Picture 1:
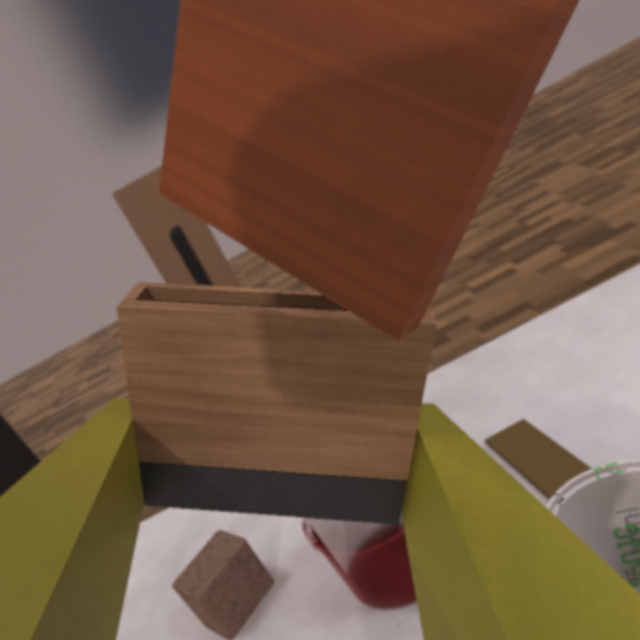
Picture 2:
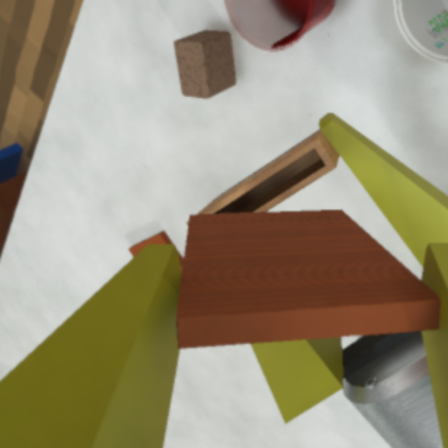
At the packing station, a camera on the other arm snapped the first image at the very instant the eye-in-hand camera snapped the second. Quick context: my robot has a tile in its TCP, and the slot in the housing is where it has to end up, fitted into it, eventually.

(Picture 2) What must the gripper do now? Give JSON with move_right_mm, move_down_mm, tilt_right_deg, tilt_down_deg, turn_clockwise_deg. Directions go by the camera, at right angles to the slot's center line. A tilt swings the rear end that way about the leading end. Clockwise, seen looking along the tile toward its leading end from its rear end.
{"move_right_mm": -4.3, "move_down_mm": -5.7, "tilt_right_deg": -15, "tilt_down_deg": 1, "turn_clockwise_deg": -33}
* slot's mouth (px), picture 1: x=276, y=300
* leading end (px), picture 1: x=277, y=256
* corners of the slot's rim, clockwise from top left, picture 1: x=145, y=286, x=414, y=300, x=420, y=315, x=134, y=300
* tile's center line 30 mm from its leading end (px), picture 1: x=339, y=29
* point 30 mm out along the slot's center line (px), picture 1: x=281, y=105
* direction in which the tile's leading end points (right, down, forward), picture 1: [-0.24, 0.75, 0.62]
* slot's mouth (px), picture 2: x=258, y=196
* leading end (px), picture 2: x=267, y=221
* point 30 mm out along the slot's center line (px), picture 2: x=239, y=218
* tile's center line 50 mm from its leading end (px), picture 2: x=290, y=270
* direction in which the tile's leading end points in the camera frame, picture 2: [-0.18, -0.25, 0.95]
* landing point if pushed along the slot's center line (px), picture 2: x=272, y=213
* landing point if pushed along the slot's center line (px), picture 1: x=276, y=316
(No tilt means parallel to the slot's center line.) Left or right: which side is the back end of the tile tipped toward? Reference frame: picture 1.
Right
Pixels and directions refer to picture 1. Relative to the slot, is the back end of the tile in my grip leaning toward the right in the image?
Yes
